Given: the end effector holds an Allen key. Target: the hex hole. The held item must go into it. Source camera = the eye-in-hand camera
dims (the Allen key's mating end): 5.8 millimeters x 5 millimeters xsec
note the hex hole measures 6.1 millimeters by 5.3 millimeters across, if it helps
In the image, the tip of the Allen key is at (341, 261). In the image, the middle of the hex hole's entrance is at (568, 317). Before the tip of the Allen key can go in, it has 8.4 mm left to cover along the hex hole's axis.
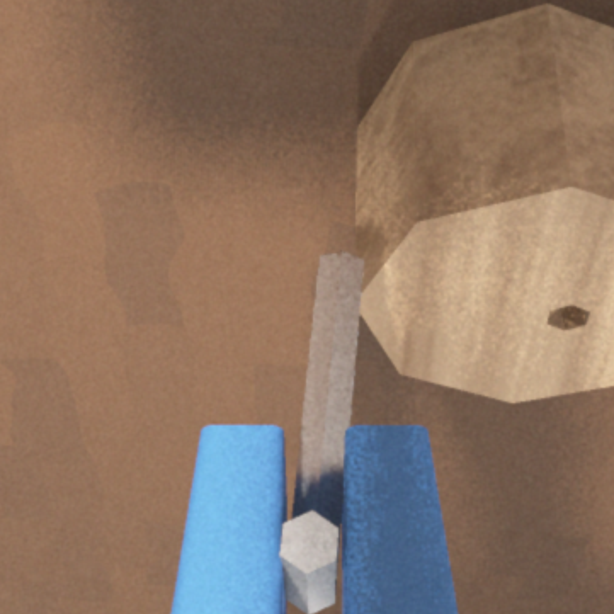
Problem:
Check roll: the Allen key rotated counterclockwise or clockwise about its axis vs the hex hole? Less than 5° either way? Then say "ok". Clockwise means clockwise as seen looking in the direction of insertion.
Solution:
ok
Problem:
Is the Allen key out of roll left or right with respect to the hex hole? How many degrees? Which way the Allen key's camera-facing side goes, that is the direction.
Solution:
0°
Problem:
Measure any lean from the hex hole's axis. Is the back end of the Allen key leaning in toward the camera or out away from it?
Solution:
away
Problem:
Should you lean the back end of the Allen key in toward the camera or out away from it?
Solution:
toward
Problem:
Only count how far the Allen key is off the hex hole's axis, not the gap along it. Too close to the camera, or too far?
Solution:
Too close.
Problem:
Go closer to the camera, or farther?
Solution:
Farther.
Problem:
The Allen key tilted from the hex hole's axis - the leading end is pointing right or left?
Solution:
Right
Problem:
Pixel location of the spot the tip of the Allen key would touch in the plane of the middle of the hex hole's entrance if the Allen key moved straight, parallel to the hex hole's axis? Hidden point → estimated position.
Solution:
(343, 205)
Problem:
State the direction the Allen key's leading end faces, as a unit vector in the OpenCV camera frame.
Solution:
[0.10, -0.87, 0.49]
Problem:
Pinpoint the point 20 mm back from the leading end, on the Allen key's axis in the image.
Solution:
(325, 425)
